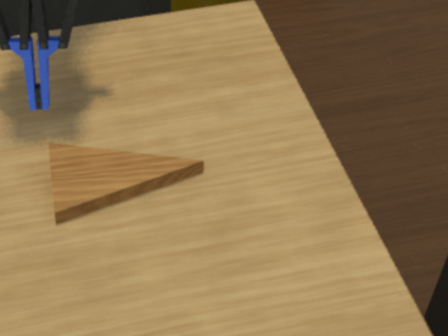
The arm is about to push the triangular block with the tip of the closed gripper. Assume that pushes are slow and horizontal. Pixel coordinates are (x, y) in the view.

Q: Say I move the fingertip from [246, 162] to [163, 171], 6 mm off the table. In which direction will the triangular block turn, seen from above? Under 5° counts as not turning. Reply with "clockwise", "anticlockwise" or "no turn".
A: no turn
